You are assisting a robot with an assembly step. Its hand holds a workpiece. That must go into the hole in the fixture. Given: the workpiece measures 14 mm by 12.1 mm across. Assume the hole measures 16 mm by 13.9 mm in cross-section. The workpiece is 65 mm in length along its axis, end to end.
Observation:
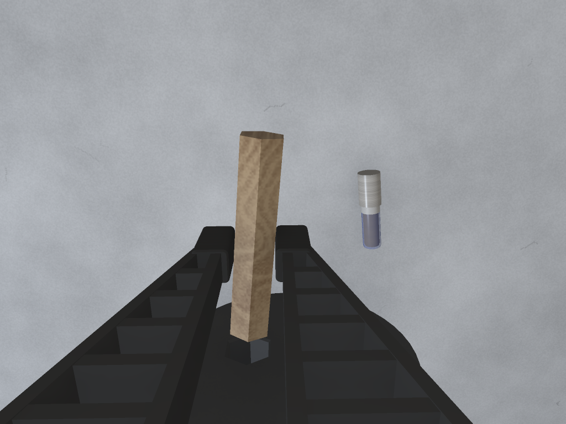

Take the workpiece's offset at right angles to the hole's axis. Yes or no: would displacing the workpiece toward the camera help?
No

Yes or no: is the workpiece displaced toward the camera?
Yes

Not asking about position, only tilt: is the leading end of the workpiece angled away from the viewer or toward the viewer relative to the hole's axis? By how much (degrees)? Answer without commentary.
Away, 1.6°

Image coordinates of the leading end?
(249, 328)

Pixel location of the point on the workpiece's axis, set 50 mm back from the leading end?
(258, 185)

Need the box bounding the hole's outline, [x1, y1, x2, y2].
[227, 335, 268, 362]

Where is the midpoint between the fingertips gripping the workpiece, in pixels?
(255, 240)

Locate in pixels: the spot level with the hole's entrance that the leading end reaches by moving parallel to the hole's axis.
(250, 350)

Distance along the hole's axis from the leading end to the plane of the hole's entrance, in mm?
8.7 mm

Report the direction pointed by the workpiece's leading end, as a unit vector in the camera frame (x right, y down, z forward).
[-0.08, 0.94, 0.34]
